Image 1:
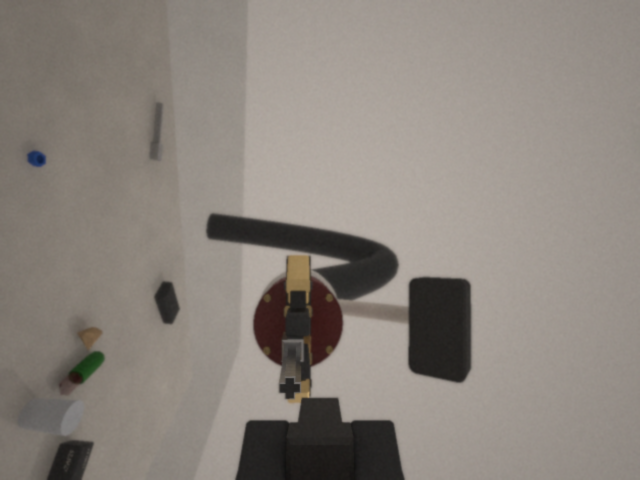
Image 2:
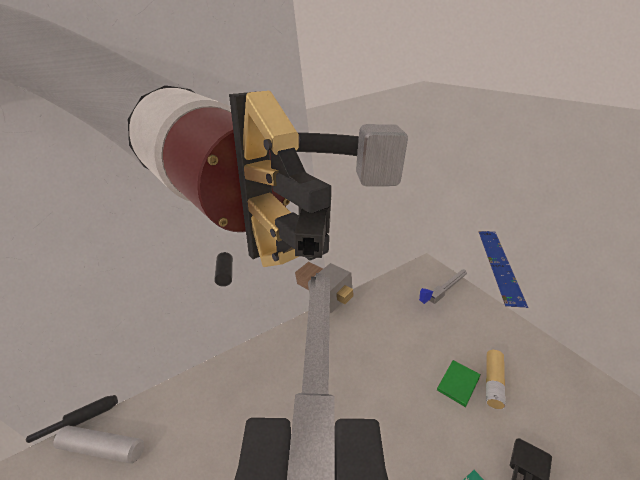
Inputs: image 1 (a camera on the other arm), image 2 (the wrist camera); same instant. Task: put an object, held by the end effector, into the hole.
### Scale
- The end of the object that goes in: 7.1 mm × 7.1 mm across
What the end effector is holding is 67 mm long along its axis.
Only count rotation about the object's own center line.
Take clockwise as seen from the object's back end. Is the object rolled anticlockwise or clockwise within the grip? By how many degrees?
0 degrees
